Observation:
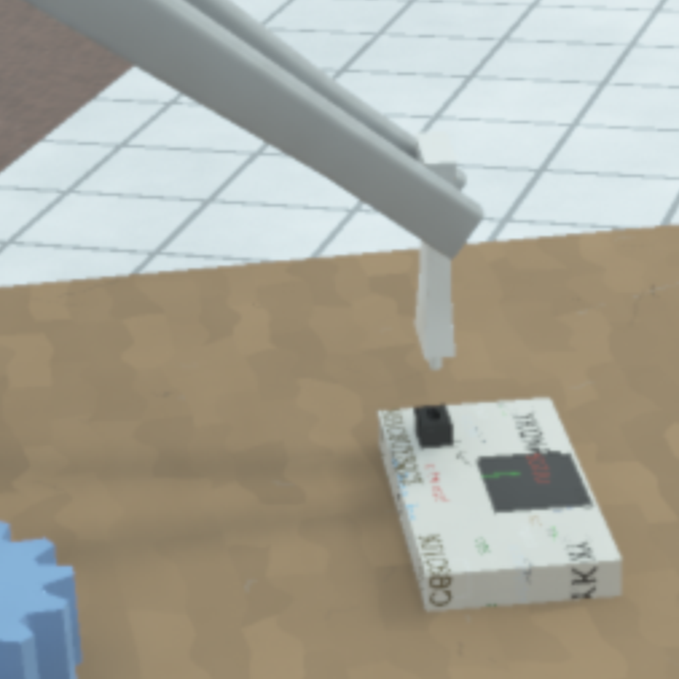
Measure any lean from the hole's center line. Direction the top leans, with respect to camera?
Toward the camera.
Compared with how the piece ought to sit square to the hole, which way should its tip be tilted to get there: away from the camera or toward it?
Toward it
